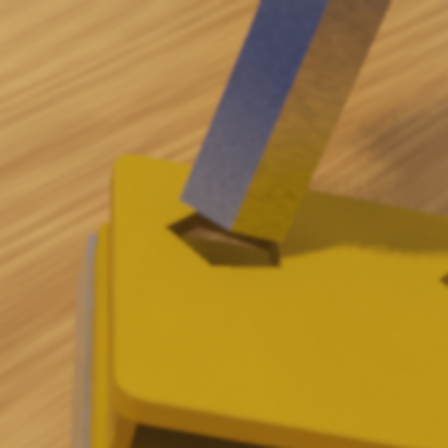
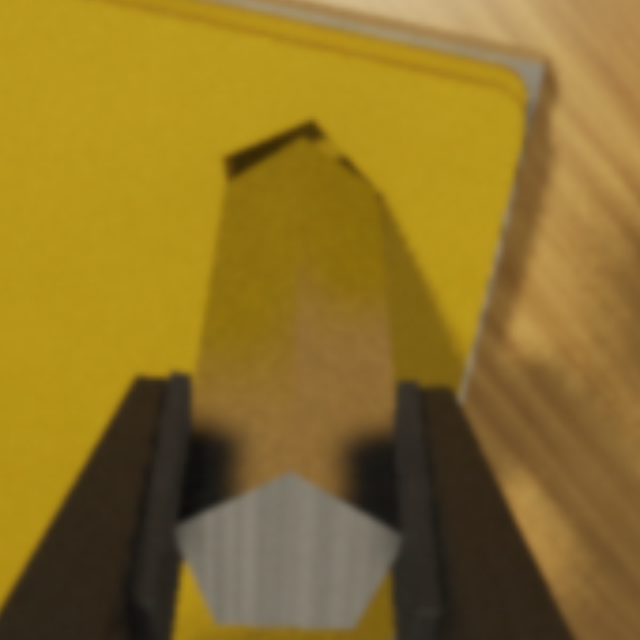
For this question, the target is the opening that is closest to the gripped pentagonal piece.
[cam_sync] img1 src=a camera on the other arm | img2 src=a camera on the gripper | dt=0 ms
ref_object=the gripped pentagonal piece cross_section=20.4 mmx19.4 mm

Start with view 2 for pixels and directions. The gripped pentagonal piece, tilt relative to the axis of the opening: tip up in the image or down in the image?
Up

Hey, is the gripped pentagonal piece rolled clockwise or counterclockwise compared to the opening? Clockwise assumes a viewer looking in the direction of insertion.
Counterclockwise

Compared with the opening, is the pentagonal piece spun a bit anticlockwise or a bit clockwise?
anticlockwise

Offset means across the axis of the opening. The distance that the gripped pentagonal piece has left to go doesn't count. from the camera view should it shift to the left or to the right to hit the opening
to the left

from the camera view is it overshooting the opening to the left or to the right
to the right

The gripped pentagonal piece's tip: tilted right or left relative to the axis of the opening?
Left

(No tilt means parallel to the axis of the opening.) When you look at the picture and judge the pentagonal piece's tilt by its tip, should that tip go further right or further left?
The tip should go further right.
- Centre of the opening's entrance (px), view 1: [227, 239]
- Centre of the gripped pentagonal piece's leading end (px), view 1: [231, 217]
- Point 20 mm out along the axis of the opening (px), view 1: [259, 138]
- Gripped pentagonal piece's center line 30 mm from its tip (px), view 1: [300, 56]
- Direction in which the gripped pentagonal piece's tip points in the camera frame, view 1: [-0.34, 0.82, 0.45]
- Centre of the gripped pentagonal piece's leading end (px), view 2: [300, 209]
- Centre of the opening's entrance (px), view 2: [296, 201]
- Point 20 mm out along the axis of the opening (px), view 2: [263, 246]
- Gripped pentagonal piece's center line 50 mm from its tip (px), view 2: [291, 442]
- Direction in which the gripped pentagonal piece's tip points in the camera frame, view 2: [0.02, -0.34, 0.94]
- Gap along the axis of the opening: 4 mm
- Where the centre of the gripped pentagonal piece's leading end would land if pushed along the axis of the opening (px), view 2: [305, 201]
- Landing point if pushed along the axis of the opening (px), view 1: [225, 235]

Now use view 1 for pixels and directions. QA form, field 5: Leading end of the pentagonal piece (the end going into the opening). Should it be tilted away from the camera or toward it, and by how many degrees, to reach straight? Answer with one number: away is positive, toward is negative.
14°

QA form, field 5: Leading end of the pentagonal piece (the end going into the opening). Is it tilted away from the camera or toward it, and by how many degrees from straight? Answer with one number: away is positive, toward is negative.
-14°

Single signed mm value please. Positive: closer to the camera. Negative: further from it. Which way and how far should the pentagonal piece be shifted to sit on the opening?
1
